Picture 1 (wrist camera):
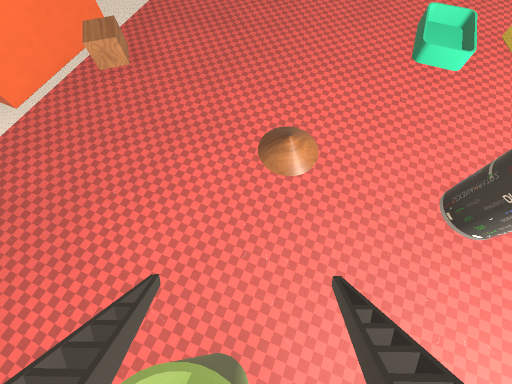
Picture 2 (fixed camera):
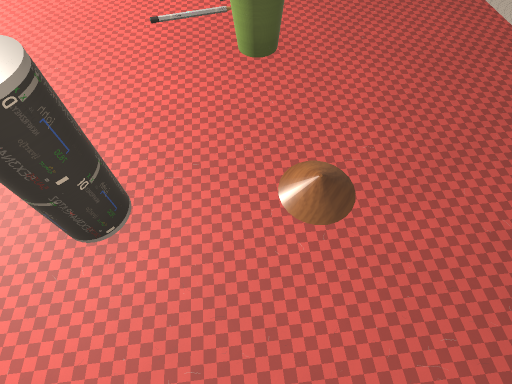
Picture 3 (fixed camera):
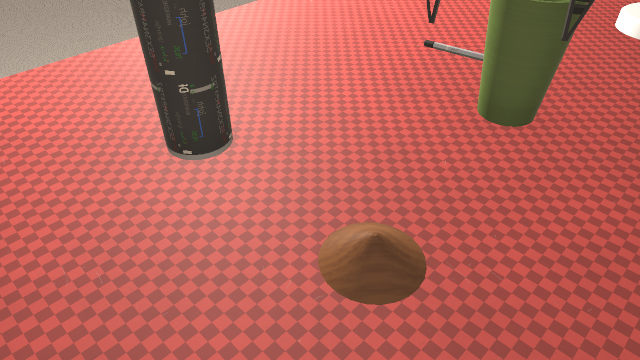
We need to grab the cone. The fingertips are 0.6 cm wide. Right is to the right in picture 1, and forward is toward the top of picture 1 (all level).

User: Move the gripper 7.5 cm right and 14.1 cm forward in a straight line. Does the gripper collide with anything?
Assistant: No.
